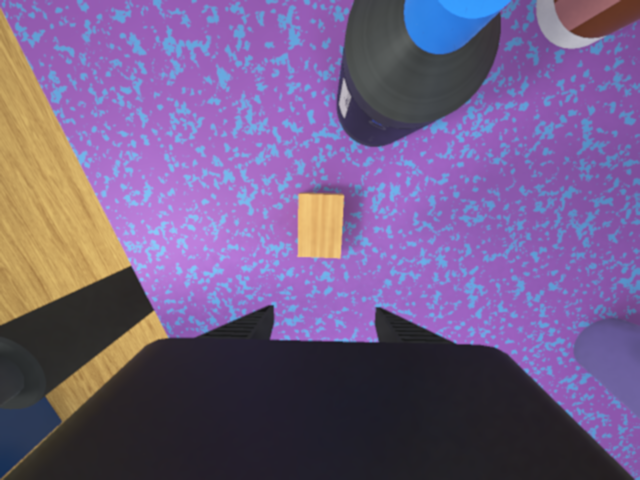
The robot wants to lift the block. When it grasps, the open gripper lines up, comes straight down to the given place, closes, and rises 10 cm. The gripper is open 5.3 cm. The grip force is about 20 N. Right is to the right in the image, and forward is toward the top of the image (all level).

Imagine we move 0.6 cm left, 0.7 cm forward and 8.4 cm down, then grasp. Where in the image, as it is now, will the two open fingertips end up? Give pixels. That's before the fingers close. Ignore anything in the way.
(285, 254) and (349, 255)

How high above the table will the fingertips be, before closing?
2.6 cm

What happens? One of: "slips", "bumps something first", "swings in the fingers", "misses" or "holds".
misses
